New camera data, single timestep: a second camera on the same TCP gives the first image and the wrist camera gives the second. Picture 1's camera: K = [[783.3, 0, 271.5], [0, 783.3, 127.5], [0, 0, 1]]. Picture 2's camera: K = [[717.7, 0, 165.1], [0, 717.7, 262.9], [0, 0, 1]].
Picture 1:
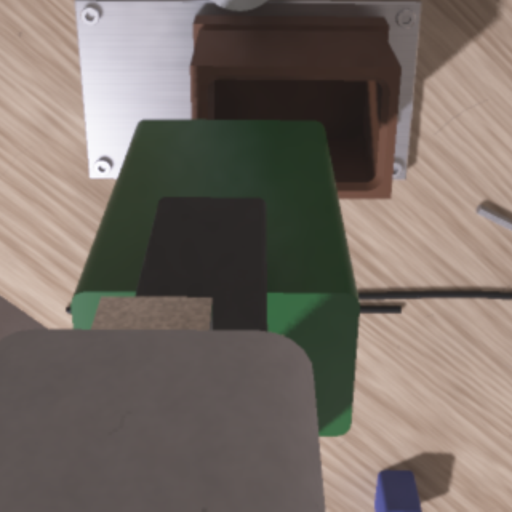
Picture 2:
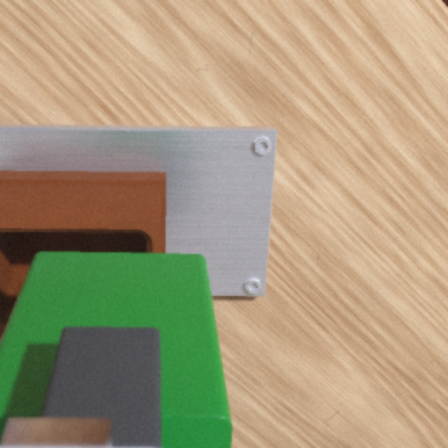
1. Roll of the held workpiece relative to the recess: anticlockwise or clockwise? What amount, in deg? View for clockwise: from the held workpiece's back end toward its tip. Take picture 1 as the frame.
0°
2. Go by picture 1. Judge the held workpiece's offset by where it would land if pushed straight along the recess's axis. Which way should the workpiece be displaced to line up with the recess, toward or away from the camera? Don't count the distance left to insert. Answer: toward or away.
toward
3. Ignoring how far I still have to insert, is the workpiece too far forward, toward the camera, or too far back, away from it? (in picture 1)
It's too far back.
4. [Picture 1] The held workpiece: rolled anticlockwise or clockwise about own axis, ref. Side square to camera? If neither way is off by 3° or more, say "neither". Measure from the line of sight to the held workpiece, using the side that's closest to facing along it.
anticlockwise
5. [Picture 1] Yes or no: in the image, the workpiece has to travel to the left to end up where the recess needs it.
No
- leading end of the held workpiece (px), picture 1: [230, 174]
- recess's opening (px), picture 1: [294, 135]
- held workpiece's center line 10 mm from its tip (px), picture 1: [229, 191]
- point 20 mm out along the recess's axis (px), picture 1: [297, 163]
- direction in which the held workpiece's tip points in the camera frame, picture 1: [-0.02, -0.39, 0.92]
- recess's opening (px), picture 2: [67, 282]
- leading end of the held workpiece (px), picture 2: [120, 302]
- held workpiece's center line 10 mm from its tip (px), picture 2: [118, 318]
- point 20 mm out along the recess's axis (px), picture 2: [60, 309]
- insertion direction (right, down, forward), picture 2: [-0.01, -0.40, 0.92]
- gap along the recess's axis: 2.1 cm
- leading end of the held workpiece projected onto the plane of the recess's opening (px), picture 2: [123, 274]
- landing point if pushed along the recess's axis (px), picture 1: [233, 143]
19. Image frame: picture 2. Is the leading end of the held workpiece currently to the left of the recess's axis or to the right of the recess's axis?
right
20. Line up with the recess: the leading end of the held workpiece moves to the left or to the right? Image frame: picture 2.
left
